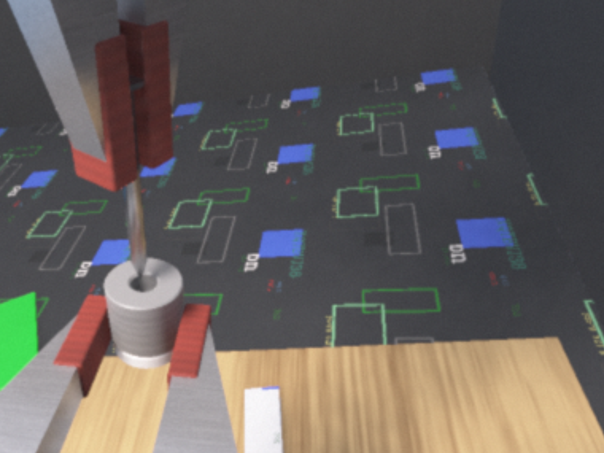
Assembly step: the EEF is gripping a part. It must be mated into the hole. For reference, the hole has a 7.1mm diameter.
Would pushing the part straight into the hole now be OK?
Yes. It's lined up and straight, so push it straight in.
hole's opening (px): [143, 281]
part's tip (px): [140, 278]
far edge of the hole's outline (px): [142, 273]
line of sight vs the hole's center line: 50°
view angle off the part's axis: 50°

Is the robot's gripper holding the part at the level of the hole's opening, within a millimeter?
yes
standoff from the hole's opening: 0.5 mm
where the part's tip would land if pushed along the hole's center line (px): [140, 280]
